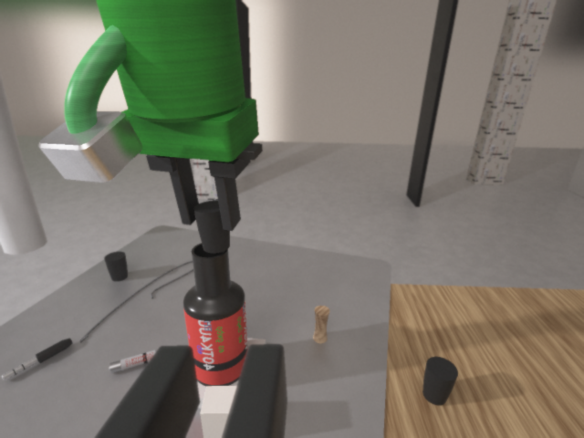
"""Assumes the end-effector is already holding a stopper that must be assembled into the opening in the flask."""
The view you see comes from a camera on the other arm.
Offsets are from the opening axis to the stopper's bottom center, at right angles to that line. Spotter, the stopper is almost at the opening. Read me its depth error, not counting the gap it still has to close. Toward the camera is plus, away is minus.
+2.8 mm

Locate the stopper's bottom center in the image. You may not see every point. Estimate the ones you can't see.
(216, 246)

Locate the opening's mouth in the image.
(209, 249)

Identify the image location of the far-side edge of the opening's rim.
(209, 242)

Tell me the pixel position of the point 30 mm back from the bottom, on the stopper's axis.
(212, 213)

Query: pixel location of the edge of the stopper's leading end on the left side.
(203, 248)

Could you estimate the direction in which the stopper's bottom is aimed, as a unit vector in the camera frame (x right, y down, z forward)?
[0.03, 0.92, 0.39]

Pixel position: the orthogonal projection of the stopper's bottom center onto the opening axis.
(209, 245)

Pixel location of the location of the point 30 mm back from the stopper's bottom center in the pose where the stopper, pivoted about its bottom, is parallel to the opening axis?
(214, 213)

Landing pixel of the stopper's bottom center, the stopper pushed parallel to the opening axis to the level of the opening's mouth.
(217, 250)

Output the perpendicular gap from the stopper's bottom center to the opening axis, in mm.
6.4 mm
